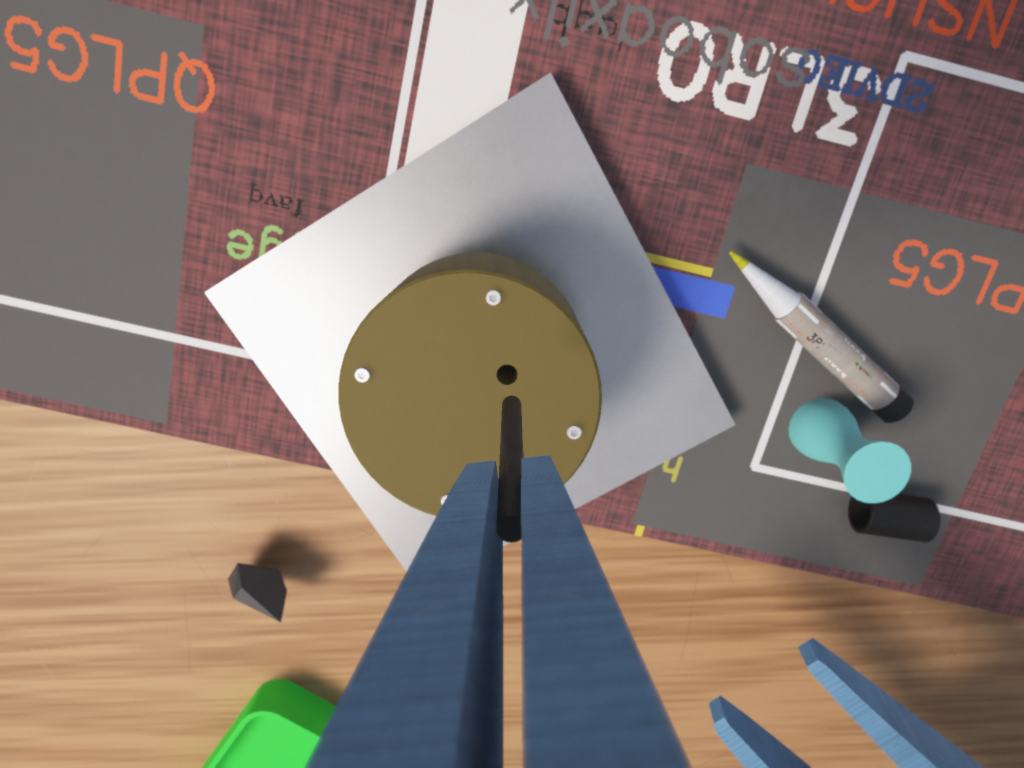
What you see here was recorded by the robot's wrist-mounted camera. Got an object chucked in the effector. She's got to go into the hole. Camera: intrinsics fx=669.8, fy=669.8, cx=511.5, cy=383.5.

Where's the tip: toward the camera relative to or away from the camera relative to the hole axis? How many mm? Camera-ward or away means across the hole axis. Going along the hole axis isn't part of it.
2.4 mm toward
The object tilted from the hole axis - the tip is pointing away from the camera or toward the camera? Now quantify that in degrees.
0°
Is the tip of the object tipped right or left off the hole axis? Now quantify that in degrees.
0°
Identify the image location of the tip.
(511, 404)
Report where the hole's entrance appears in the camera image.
(507, 374)
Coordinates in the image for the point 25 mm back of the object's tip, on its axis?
(511, 438)
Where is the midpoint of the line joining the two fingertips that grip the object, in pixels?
(512, 485)
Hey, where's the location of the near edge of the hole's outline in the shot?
(507, 364)
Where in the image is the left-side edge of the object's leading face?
(502, 404)
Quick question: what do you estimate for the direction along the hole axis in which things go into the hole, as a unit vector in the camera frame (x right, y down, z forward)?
[0.00, -0.29, 0.96]
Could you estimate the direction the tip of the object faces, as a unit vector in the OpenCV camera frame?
[0.00, -0.29, 0.96]
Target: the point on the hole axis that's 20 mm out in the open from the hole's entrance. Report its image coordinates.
(506, 393)
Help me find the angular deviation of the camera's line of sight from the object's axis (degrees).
18
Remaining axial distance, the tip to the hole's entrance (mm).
38.3 mm
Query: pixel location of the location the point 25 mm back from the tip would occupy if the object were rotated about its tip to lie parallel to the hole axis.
(511, 438)
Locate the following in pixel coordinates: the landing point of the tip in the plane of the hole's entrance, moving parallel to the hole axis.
(511, 367)
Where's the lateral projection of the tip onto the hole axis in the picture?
(506, 413)
